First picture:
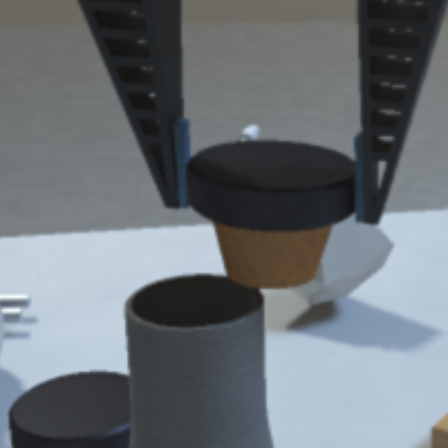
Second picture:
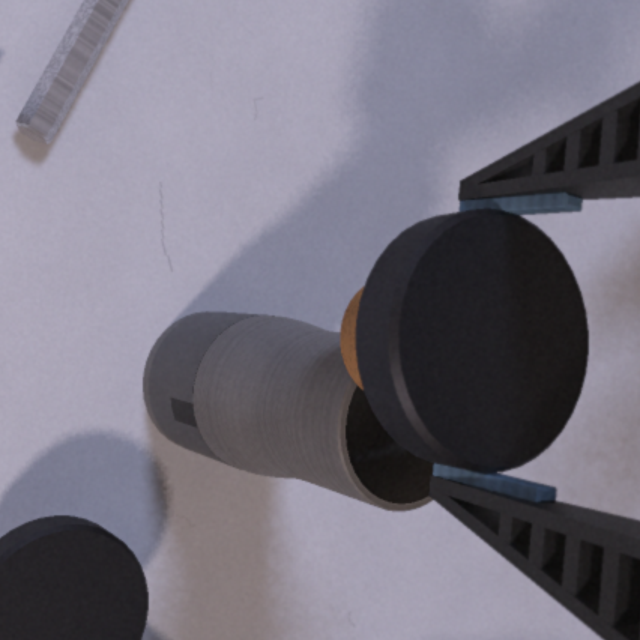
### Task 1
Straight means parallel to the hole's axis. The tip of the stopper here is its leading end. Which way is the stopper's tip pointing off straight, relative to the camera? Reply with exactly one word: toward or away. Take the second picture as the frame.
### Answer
away

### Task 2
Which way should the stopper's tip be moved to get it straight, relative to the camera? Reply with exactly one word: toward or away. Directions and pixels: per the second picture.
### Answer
toward

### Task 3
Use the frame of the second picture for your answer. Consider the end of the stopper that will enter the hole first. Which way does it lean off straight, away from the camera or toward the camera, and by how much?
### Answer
Away from the camera, 2°

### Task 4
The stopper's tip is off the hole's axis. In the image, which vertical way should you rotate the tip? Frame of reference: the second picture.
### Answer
Up

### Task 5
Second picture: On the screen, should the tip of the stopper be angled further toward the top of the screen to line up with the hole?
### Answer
Yes

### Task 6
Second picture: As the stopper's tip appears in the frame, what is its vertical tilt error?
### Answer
Tip tilted down

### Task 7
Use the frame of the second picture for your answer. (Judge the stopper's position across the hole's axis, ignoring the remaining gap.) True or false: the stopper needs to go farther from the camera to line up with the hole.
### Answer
True

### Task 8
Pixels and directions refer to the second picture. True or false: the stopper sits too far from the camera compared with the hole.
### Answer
False

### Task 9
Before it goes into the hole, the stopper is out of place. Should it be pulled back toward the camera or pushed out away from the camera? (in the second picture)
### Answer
Pushed out

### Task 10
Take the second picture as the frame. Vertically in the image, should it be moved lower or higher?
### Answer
Lower

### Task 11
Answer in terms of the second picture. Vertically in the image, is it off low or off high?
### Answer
High
